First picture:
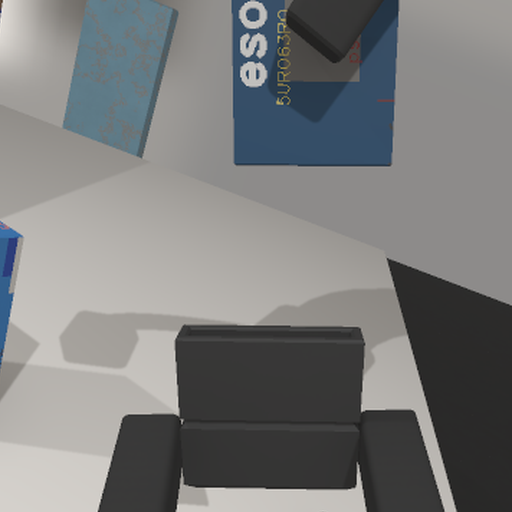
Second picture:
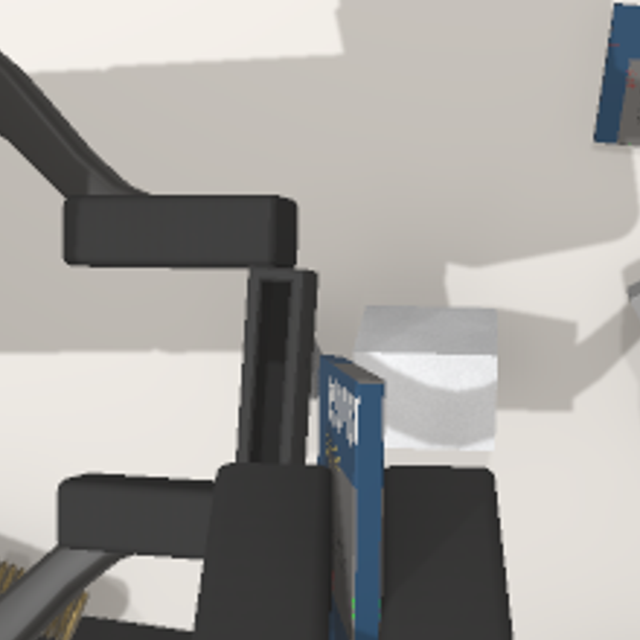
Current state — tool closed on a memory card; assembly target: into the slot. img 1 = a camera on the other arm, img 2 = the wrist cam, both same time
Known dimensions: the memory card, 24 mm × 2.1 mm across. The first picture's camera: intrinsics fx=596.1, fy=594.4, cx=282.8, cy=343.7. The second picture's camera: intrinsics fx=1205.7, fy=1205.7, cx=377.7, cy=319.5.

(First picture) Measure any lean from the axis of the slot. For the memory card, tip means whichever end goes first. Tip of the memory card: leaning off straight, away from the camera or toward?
Toward
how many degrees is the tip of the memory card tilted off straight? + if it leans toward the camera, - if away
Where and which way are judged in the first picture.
+8°
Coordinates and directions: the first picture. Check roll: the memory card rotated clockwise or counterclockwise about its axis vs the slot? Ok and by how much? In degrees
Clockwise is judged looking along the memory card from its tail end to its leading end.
3 deg counterclockwise
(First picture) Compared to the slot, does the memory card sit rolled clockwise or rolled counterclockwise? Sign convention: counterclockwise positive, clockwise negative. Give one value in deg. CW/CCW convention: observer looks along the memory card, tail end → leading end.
3
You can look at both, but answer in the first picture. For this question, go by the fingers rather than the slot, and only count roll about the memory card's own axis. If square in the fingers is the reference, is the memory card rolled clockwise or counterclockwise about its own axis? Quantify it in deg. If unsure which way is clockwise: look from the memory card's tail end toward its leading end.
0 deg
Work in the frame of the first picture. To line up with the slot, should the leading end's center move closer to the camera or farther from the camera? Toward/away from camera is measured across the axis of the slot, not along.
closer
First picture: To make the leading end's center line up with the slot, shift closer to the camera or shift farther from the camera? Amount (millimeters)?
8.4 mm closer
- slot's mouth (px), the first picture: (270, 332)
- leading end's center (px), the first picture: (312, 165)
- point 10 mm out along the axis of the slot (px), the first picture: (270, 269)
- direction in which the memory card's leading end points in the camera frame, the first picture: [-0.01, 0.97, 0.23]
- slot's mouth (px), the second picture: (269, 390)
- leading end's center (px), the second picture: (328, 480)
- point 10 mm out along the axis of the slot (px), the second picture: (260, 397)
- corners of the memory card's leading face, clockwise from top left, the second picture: (319, 355), (341, 355), (336, 604), (315, 604)
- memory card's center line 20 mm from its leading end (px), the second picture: (350, 519)
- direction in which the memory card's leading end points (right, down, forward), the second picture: [-0.13, -0.03, 0.99]
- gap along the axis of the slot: 24.3 mm
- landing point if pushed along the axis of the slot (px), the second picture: (338, 448)
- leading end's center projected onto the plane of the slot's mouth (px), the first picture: (308, 315)
